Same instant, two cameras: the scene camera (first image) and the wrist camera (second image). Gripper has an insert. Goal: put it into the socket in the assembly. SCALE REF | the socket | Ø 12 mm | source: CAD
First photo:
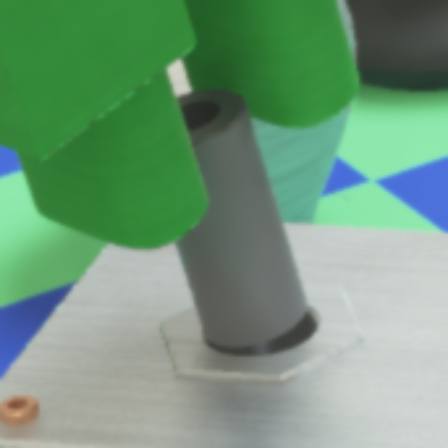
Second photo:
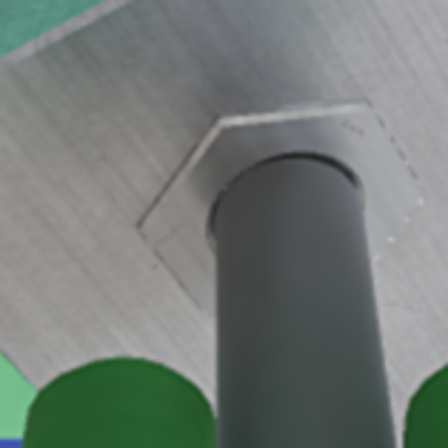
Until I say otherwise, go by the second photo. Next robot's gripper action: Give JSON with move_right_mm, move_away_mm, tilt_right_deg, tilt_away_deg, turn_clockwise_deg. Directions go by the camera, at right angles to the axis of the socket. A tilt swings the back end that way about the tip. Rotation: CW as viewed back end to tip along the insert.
{"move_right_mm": -0.2, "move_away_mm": 0.7, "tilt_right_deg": 8, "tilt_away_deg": 6, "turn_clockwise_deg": 0}
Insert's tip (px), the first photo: (255, 315)
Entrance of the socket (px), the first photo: (261, 326)
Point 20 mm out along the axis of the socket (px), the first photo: (241, 163)
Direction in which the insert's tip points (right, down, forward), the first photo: [0.19, 0.86, 0.47]
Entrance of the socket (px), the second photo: (286, 216)
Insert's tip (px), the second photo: (289, 220)
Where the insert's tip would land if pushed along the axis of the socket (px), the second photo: (287, 209)
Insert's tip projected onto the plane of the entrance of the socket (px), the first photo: (256, 324)
